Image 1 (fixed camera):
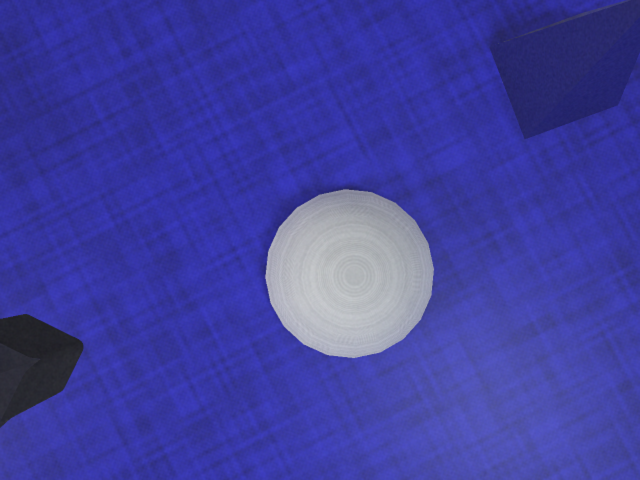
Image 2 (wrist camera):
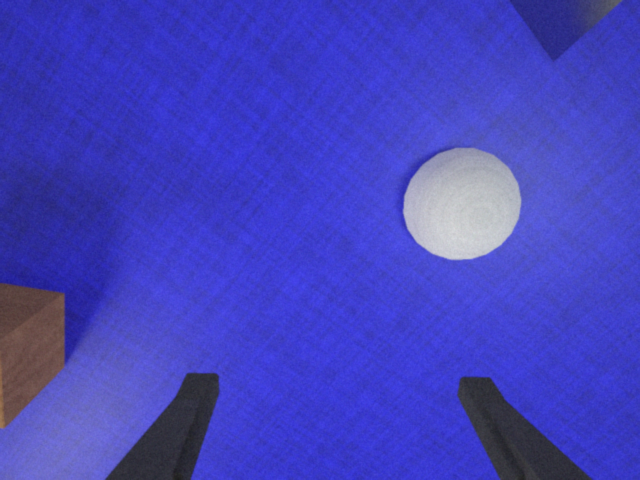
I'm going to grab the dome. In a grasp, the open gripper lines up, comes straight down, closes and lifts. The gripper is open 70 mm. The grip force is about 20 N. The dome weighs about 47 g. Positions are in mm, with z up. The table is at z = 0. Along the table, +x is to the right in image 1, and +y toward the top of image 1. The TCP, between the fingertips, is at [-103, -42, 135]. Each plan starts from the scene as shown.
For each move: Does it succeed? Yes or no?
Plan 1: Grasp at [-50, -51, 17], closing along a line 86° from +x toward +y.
No
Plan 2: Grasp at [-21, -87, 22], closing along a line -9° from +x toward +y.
No
